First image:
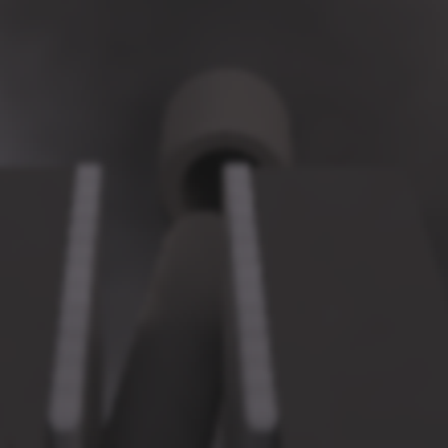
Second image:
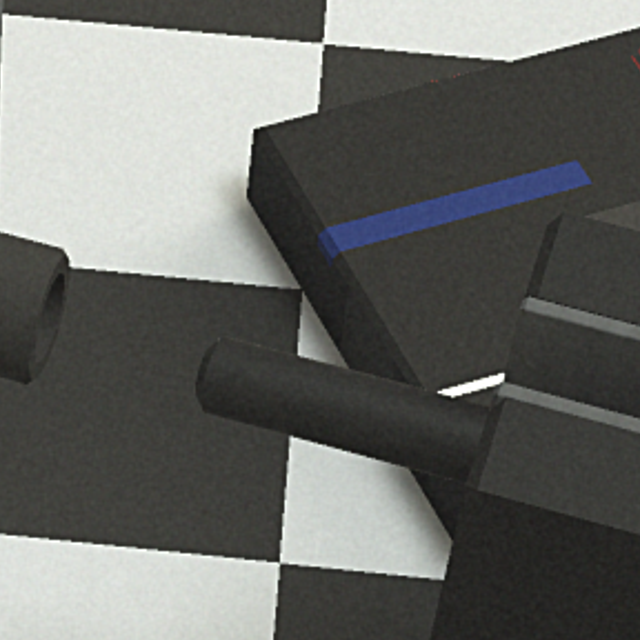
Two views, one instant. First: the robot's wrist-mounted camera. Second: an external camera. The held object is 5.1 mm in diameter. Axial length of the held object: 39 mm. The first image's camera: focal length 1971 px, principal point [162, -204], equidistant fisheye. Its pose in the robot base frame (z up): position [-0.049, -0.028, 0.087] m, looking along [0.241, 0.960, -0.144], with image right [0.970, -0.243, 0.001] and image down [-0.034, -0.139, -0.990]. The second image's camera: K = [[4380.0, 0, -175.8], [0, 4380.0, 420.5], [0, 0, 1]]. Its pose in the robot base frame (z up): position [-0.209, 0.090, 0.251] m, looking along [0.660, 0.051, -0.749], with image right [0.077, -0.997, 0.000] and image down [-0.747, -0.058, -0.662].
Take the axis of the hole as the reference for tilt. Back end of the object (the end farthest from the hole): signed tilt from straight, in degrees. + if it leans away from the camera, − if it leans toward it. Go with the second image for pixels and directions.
-5°

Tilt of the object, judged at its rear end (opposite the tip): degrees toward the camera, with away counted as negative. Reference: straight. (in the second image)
5°

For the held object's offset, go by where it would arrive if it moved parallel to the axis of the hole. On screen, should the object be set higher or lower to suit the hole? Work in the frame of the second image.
higher

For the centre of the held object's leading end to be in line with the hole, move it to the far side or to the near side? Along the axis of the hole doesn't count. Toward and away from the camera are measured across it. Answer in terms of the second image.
far side
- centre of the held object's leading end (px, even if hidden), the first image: [206, 248]
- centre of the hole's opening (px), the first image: [225, 190]
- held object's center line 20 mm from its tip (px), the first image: [178, 362]
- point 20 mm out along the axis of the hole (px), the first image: [224, 308]
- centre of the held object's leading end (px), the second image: [205, 372]
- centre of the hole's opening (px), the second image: [49, 317]
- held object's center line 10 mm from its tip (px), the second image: [354, 412]
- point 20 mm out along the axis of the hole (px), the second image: [347, 398]
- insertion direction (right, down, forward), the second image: [-0.94, -0.26, 0.23]
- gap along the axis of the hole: 1.09 cm
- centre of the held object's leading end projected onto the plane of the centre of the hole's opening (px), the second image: [44, 328]
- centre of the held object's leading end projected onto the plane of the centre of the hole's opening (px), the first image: [208, 188]
